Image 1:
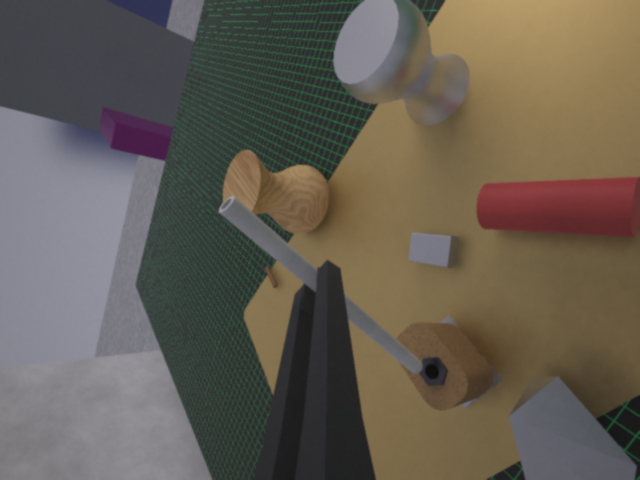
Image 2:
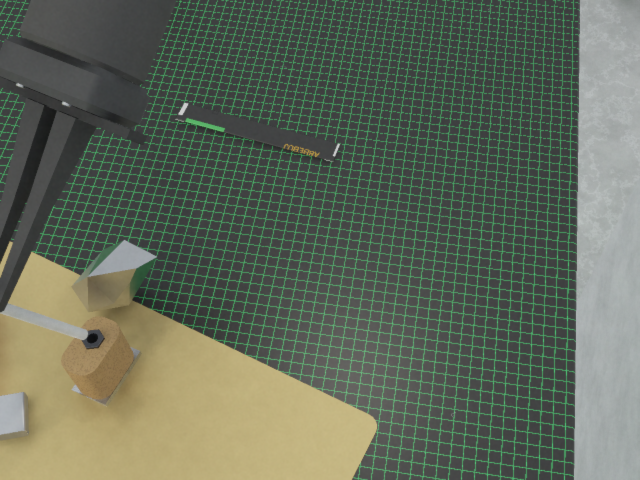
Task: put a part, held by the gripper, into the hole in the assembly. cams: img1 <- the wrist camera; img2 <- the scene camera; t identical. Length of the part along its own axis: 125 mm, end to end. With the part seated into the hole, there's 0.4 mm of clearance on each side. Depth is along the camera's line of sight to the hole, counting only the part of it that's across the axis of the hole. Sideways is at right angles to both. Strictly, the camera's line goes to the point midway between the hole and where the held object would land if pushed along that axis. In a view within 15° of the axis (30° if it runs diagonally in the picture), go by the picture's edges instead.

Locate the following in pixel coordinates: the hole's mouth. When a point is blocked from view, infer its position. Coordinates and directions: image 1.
(431, 371)
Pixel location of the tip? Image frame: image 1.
(416, 366)
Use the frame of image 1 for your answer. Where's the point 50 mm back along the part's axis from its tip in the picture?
(359, 318)
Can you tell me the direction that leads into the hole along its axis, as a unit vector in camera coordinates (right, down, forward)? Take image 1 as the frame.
[0.68, 0.17, 0.71]
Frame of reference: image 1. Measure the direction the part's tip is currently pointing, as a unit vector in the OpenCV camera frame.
[0.62, 0.59, 0.52]
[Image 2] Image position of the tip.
(83, 334)
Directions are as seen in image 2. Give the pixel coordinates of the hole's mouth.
(92, 338)
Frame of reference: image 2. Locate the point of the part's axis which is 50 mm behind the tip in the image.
(25, 315)
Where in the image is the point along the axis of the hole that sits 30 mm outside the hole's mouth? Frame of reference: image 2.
(78, 315)
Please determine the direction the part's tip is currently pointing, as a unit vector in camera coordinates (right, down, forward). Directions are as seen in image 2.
[0.49, 0.32, 0.81]
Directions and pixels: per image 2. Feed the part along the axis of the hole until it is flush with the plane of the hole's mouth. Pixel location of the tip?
(89, 343)
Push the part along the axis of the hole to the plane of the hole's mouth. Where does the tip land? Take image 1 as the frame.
(426, 364)
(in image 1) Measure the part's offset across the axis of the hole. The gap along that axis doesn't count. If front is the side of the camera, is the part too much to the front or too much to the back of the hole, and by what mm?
Too much to the back, 1.7 mm.
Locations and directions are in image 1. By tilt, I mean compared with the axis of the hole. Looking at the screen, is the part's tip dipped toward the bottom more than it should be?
Yes
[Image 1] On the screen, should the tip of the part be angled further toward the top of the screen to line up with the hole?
Yes
